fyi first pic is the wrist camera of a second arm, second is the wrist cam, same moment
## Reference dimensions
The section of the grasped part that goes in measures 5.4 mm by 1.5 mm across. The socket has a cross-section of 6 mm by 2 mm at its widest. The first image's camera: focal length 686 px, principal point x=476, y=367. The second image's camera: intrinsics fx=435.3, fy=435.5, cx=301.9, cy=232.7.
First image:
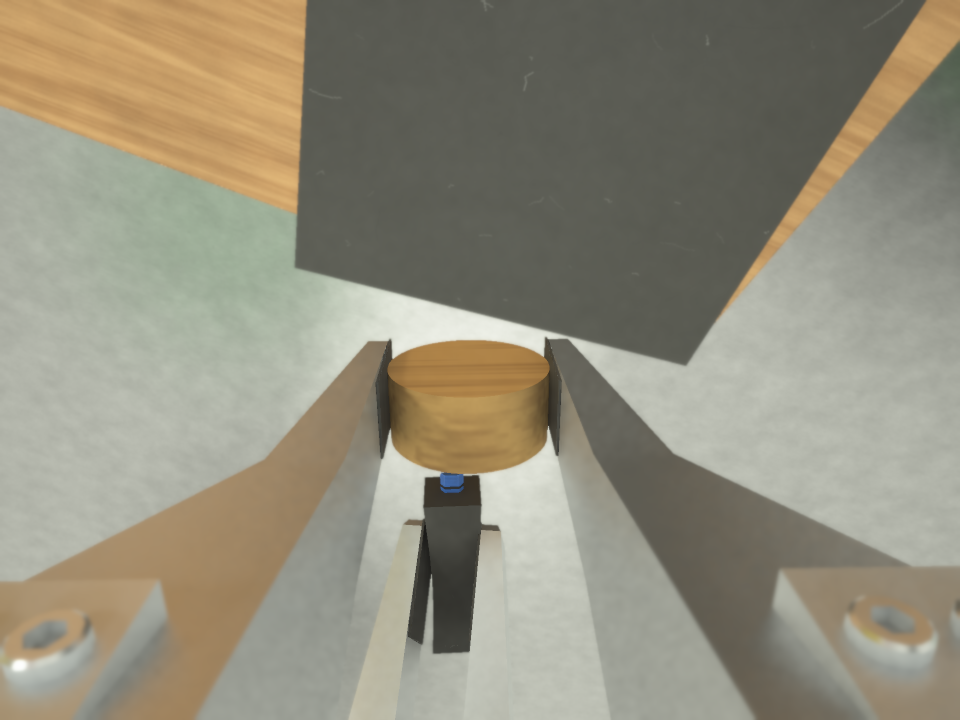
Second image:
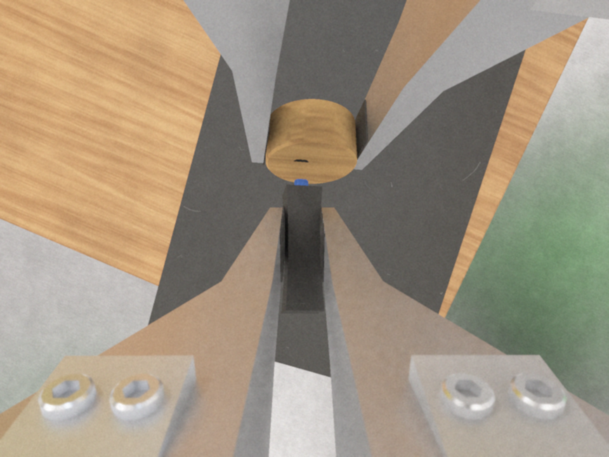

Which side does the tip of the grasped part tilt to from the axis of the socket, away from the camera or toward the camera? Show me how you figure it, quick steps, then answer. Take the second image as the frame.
If it were straight, the grasped part would be seen about 64° from end-on
It's seen about 68° from end-on
Its tail end leans 68 - 64 = 4° away from the camera, so its tip points toward the camera
So: Toward
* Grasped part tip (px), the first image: x=451, y=473
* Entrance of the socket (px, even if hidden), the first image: x=450, y=443
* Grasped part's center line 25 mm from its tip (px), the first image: x=455, y=558
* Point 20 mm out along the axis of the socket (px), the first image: x=452, y=518
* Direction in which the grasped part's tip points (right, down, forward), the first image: [-0.02, -0.91, -0.42]
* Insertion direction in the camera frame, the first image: [-0.01, -0.93, -0.36]
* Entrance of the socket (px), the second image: x=301, y=160
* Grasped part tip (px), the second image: x=301, y=179
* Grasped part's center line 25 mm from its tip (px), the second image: x=301, y=243
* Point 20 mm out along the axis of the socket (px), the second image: x=301, y=208
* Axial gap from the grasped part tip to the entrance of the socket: 8.1 mm
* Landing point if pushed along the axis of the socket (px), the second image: x=301, y=160
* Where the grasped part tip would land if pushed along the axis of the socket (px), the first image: x=450, y=442
